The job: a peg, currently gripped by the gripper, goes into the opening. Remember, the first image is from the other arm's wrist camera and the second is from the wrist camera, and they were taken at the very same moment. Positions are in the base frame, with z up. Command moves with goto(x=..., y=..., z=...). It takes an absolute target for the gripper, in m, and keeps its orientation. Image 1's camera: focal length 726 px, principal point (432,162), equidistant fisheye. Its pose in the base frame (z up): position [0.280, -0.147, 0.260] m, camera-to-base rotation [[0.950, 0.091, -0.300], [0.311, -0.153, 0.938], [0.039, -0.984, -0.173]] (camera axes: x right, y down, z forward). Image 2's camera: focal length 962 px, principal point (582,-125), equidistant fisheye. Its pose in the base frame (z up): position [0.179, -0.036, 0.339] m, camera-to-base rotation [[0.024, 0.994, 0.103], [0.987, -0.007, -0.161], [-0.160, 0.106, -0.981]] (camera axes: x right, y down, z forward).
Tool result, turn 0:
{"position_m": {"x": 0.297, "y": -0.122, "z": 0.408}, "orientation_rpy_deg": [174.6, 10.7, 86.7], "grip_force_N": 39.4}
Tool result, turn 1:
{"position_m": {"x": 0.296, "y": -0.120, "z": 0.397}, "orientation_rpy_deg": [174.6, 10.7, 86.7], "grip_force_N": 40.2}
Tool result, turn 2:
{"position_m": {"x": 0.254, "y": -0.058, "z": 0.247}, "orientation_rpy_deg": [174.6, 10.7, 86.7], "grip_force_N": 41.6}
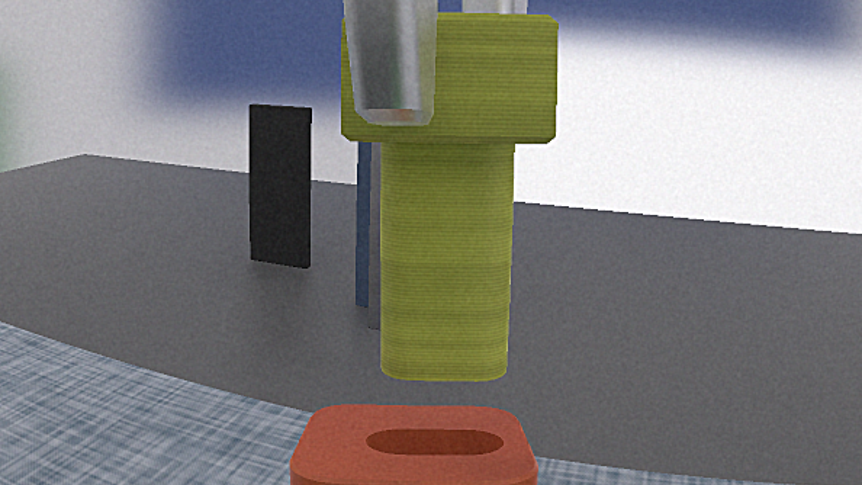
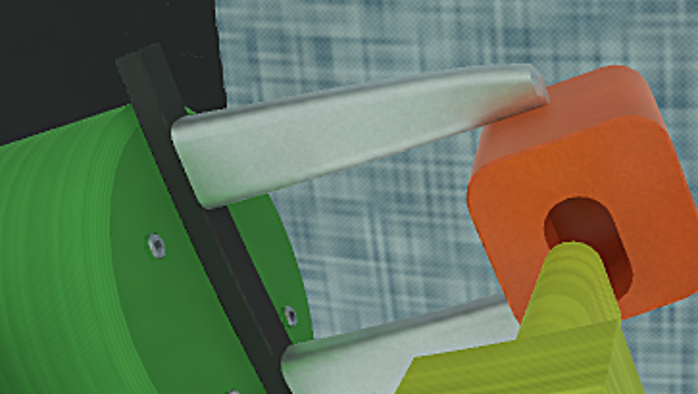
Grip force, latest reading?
41.6 N
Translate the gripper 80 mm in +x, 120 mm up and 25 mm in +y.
goto(x=0.334, y=-0.033, z=0.367)
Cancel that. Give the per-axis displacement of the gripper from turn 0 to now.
{"x": -0.043, "y": 0.064, "z": -0.161}
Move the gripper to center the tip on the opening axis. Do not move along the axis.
goto(x=0.252, y=-0.057, z=0.247)
